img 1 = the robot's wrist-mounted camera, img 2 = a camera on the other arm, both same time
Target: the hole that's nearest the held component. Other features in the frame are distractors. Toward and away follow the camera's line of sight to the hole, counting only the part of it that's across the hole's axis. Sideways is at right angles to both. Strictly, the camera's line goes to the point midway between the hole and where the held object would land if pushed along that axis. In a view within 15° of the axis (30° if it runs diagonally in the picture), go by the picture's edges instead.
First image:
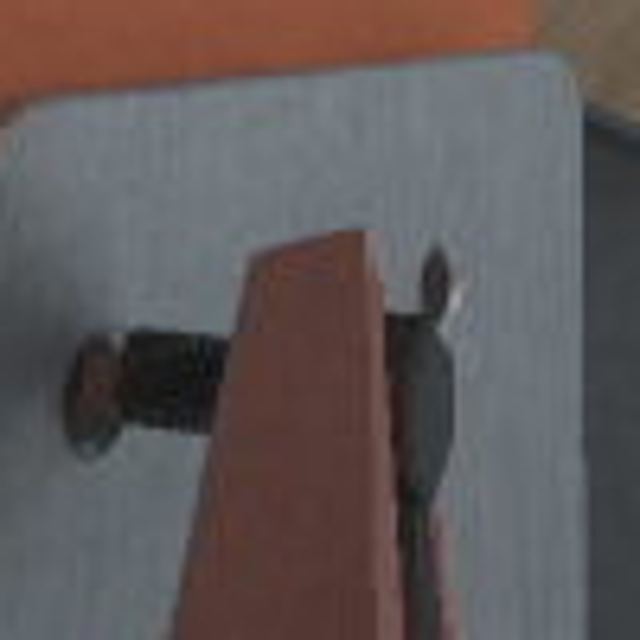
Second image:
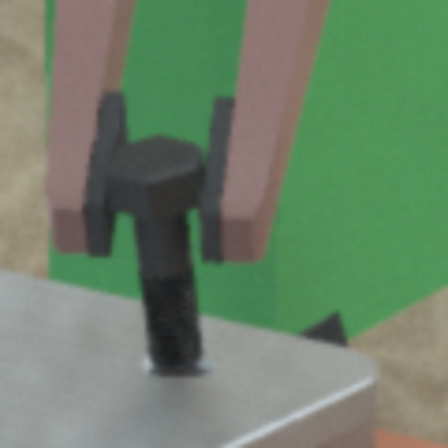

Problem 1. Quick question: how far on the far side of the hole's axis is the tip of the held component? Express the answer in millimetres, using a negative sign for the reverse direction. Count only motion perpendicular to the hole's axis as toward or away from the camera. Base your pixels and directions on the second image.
-1.9
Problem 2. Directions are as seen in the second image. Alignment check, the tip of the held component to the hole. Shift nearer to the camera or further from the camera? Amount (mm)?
1.9 mm further
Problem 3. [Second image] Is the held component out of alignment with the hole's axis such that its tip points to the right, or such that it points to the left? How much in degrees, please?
6° right
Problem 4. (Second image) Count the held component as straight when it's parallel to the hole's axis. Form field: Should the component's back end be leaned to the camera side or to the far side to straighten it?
The back end should be leaned 12° to the far side.
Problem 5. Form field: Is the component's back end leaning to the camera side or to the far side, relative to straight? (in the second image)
The back end leans 12° to the camera side.
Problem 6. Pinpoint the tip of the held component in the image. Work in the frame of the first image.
(130, 375)
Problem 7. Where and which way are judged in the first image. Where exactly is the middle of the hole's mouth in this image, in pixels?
(100, 391)
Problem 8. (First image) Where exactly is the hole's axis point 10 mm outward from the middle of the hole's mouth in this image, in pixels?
(206, 419)
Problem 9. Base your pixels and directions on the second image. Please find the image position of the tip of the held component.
(176, 358)
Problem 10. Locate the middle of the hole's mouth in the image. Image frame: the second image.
(178, 365)
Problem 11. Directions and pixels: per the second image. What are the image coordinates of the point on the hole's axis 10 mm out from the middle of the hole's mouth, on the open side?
(178, 276)
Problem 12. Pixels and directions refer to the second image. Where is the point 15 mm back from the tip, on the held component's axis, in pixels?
(162, 232)
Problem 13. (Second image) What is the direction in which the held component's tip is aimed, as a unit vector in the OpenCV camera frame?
[0.09, 0.82, 0.57]
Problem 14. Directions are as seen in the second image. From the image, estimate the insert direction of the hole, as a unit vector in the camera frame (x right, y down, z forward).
[-0.01, 0.92, 0.39]
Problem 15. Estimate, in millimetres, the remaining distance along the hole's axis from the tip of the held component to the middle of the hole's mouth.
1.5 mm
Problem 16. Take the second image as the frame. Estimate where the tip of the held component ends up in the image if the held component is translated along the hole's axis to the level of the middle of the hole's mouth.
(176, 371)
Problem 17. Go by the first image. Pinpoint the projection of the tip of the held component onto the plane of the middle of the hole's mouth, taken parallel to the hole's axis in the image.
(115, 371)
